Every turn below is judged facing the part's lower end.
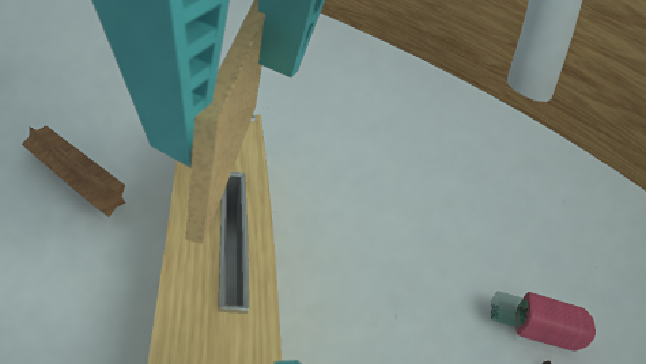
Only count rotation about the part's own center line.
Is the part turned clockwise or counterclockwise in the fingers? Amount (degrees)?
Clockwise, 18.8°

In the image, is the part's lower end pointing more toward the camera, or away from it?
Away
